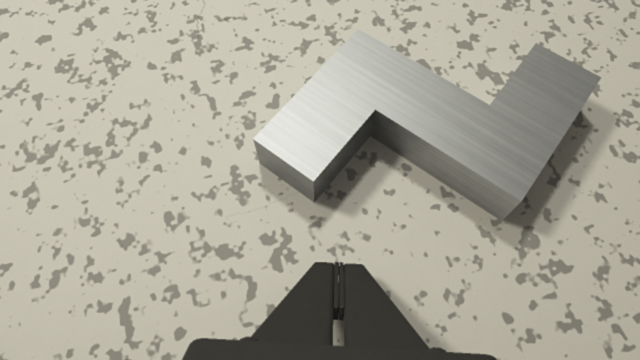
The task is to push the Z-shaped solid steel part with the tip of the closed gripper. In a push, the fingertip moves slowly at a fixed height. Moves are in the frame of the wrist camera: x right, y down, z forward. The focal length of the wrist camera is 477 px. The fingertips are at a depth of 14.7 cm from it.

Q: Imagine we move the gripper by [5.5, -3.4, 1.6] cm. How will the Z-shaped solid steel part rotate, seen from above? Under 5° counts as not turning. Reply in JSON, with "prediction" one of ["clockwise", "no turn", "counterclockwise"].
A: {"prediction": "counterclockwise"}

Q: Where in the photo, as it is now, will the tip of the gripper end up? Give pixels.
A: [498, 160]

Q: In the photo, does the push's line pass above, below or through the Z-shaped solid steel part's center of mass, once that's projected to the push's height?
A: Below it

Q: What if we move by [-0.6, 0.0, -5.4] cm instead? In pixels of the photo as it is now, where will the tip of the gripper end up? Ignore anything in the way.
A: [321, 318]
